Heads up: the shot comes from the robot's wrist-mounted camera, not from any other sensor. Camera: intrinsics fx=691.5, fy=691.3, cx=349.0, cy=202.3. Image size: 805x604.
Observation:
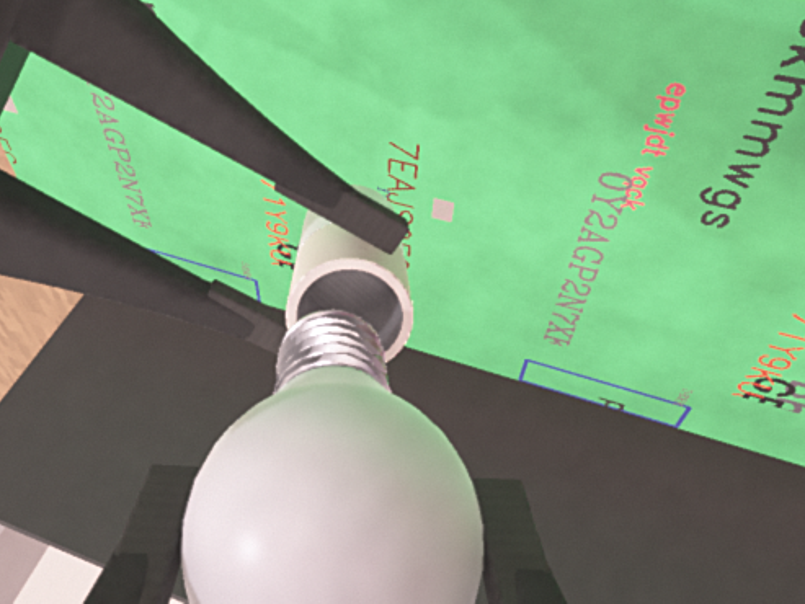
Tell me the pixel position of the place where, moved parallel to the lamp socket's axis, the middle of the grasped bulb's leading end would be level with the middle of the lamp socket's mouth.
(332, 338)

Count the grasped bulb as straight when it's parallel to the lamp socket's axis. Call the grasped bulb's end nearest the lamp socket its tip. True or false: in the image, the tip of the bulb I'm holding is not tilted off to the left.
False

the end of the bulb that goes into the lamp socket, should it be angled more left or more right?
right

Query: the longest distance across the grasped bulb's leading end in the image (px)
97 px

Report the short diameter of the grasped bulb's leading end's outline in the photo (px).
84 px

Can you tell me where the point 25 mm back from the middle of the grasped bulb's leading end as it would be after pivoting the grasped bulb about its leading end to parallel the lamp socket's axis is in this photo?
(327, 418)

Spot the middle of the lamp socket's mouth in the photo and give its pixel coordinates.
(349, 317)

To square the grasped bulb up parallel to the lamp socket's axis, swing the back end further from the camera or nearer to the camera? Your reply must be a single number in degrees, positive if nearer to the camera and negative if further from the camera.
0

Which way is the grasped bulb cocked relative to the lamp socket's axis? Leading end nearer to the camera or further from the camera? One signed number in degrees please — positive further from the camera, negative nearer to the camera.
0

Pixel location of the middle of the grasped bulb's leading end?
(331, 354)

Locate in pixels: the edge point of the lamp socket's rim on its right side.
(402, 320)

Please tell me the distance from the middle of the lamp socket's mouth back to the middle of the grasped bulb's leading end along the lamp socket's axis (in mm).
8 mm

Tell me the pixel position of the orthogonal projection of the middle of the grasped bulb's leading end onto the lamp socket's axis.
(349, 333)

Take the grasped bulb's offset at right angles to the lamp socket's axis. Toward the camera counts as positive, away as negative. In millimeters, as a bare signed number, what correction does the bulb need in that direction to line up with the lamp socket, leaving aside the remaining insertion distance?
6

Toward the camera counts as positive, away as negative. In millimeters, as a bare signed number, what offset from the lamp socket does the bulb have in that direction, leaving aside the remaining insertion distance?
-6
